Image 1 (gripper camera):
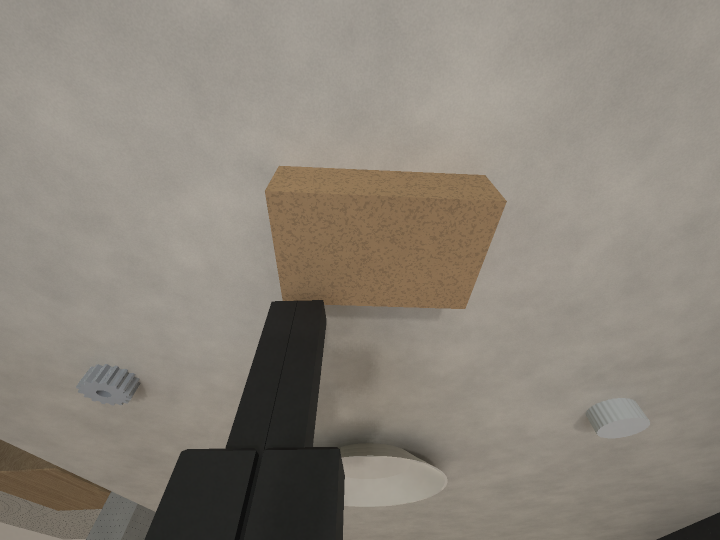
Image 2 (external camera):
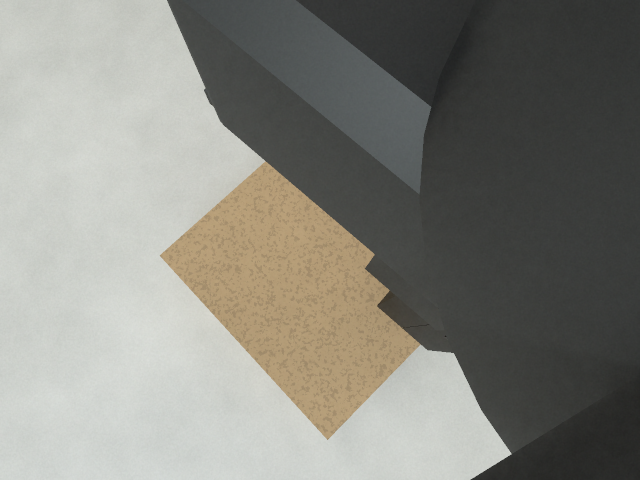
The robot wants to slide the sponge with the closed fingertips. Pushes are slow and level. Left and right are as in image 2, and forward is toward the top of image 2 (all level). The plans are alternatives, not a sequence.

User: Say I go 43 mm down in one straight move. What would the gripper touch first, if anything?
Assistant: The sponge

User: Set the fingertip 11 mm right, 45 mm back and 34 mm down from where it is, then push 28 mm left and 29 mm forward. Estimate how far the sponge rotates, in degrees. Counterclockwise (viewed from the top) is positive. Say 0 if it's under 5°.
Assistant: 0

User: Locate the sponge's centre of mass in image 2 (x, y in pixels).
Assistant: (300, 291)
